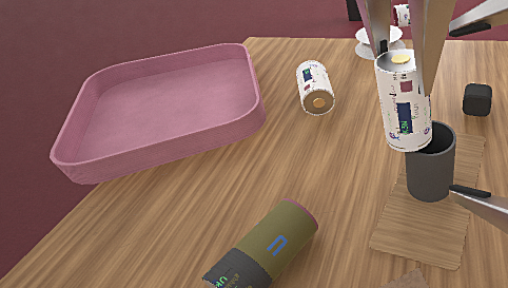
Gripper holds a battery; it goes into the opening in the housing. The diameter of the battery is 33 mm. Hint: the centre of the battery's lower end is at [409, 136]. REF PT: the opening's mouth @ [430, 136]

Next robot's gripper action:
Swing the battery's tail end 3° right and 3° toward the camera, pivoting on its tip. Move the battery 1.51 cm right and 0.29 cm away from the camera. Then guide it straight in.
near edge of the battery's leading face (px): [408, 152]
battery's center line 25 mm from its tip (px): [406, 108]
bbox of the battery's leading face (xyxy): [386, 122, 432, 152]
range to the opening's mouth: 24.2 cm
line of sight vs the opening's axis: 47°
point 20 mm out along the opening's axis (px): [430, 115]
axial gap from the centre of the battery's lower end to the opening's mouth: 0.35 cm
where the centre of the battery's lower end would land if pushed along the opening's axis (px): [409, 140]
